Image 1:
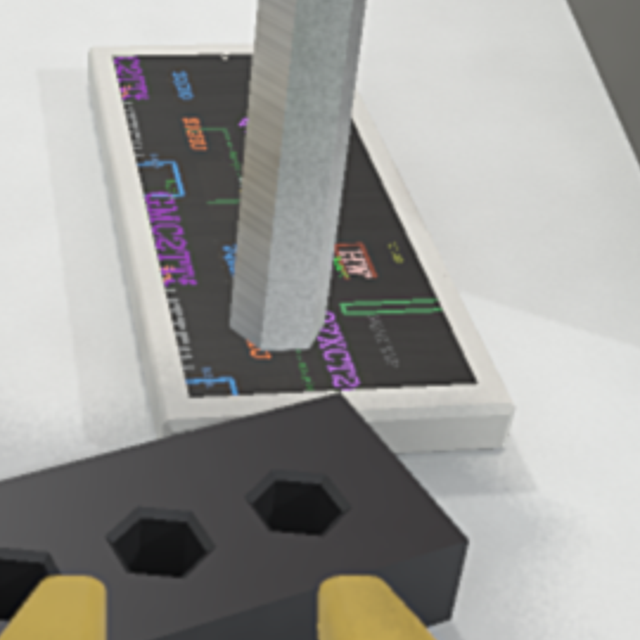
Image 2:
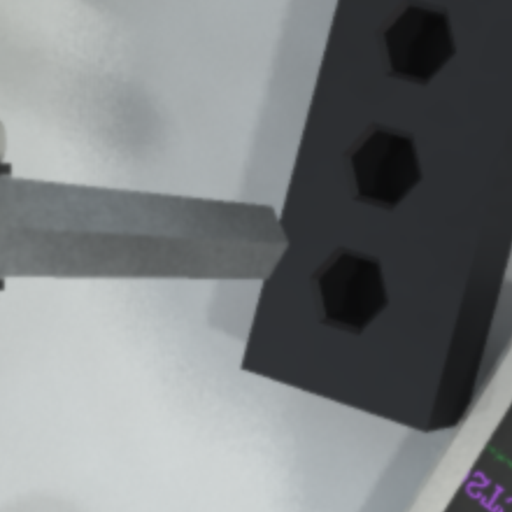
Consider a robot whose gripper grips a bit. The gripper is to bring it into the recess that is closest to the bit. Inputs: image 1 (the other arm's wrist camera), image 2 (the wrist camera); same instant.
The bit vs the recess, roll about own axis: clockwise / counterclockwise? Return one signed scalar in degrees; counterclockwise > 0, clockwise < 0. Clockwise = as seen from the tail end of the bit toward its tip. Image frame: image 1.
12
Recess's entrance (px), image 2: [348, 290]
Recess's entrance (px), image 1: [298, 501]
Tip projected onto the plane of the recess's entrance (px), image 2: [356, 250]
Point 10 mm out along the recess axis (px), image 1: [307, 432]
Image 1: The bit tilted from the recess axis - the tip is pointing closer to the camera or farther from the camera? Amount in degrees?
1° closer
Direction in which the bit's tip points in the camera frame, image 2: [0.28, 0.02, 0.96]
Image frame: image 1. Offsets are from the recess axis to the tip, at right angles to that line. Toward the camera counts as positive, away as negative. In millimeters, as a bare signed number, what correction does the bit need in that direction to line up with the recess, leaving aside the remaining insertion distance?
-3.2
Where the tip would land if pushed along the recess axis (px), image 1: [256, 516]
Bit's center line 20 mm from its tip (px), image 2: [147, 235]
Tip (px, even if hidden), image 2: [253, 241]
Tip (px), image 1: [276, 329]
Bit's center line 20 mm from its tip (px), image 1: [296, 148]
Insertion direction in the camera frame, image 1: [-0.04, 0.78, 0.62]
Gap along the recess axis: 25.1 mm
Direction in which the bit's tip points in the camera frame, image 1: [-0.04, 0.79, 0.61]
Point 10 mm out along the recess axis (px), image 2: [310, 289]
